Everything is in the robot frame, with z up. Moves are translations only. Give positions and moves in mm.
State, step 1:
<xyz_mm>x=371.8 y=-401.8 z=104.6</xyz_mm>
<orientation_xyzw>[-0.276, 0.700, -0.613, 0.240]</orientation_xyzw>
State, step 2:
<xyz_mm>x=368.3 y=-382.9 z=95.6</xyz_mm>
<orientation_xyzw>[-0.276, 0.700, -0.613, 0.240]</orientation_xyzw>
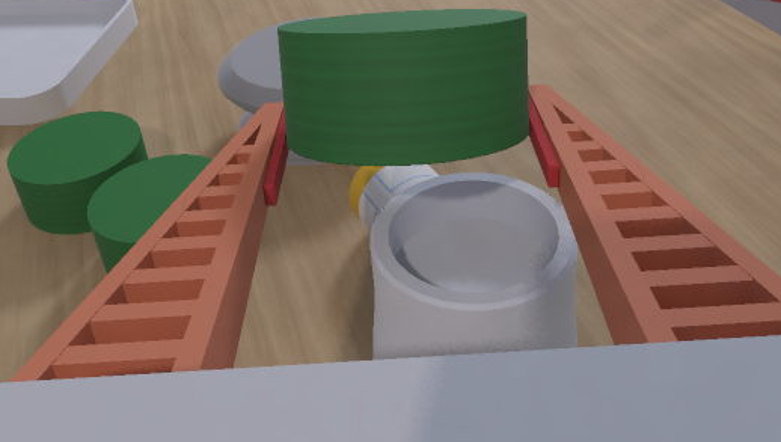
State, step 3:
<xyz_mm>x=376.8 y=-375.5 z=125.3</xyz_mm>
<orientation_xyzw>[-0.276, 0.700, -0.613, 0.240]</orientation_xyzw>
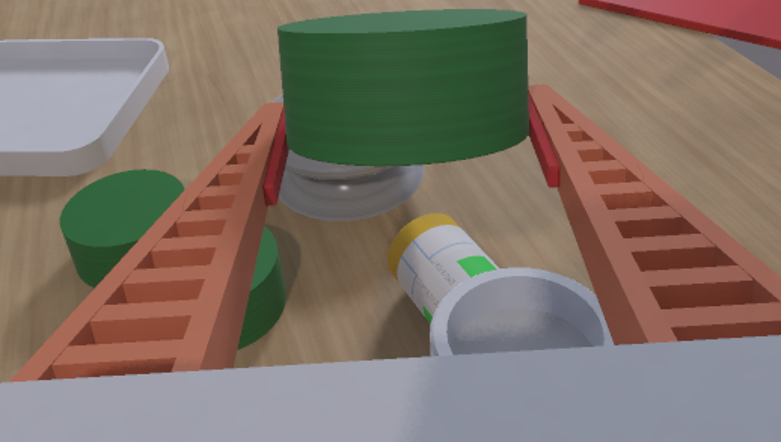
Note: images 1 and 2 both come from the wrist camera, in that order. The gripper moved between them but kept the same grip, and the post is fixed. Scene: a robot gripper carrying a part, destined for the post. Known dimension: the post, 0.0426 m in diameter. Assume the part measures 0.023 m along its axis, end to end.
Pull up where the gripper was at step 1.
x=371.8 y=-401.8 z=104.6
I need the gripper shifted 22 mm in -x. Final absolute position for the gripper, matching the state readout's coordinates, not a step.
x=354.8 y=-375.5 z=125.3
